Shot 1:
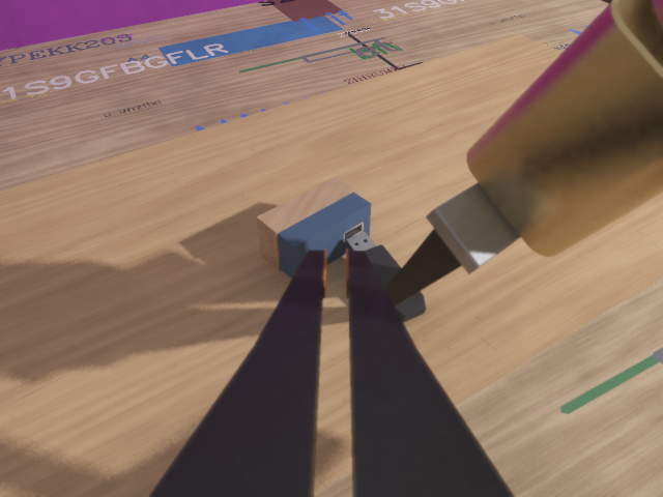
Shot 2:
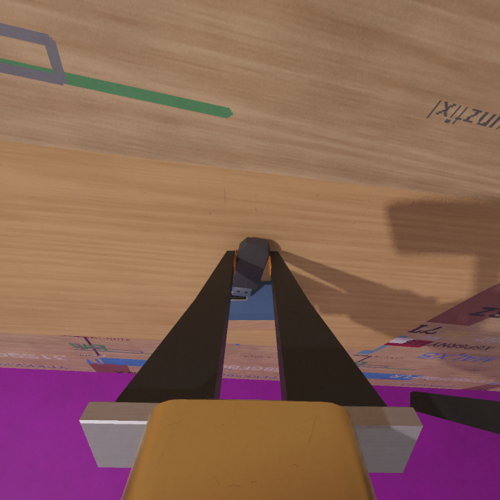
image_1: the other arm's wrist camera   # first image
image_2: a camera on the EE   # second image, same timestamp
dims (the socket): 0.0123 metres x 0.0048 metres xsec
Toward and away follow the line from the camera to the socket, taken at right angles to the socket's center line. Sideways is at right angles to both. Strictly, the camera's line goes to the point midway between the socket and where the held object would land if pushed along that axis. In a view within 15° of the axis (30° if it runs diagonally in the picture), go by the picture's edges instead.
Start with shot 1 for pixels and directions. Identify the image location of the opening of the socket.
[353, 232]

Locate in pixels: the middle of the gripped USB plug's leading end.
[354, 238]

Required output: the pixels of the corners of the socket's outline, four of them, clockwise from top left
[344, 233], [362, 223], [361, 230], [344, 240]

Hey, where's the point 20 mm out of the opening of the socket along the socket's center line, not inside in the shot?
[380, 251]

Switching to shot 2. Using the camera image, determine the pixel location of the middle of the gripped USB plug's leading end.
[240, 293]

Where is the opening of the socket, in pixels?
[237, 296]

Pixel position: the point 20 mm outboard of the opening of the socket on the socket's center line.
[236, 283]

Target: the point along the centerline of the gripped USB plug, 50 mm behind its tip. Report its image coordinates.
[255, 246]

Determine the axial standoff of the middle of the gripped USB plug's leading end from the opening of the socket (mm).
3.7 mm

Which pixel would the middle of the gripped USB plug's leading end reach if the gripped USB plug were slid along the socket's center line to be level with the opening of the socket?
[241, 295]

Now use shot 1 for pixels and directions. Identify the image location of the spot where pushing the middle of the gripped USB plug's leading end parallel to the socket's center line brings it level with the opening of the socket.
[350, 234]

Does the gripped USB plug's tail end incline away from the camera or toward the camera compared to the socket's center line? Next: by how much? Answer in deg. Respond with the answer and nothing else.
toward, 1°

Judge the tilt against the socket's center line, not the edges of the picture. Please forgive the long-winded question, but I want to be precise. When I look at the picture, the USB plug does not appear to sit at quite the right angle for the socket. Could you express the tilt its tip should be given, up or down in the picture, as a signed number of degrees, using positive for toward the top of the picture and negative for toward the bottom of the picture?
-14°

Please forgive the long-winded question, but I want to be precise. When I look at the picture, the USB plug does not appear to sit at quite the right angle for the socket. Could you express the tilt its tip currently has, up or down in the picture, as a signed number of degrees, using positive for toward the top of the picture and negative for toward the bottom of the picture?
+14°

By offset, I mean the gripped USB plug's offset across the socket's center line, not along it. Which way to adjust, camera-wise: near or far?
Far.
